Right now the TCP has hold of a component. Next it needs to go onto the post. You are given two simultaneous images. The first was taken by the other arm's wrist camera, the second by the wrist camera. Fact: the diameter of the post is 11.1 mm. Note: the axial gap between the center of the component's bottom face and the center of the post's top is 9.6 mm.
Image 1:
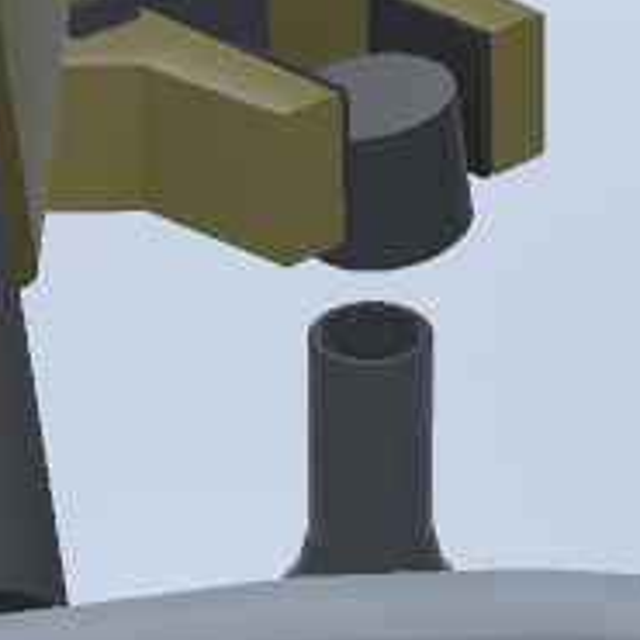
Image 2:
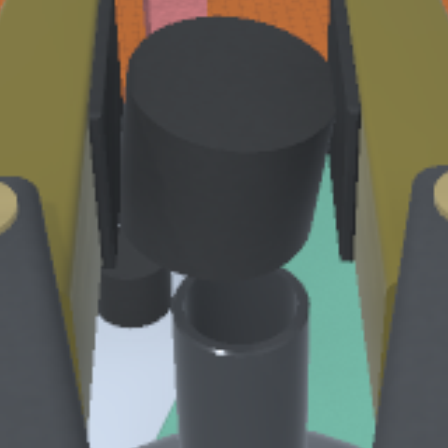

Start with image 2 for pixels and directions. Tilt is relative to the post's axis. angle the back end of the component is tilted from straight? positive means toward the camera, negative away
+4°
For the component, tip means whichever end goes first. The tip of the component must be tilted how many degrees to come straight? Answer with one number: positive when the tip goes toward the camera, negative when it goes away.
+4°
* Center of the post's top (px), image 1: (370, 332)
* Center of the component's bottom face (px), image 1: (388, 226)
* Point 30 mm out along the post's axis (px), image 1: (371, 14)
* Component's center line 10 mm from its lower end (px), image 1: (373, 124)
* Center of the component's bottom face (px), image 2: (213, 210)
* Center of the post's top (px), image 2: (240, 303)
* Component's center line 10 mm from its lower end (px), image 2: (229, 110)
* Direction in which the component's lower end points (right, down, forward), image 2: [-0.14, 0.77, 0.62]
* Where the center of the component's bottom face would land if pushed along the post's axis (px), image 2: (216, 302)
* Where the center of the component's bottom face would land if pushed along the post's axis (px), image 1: (388, 325)
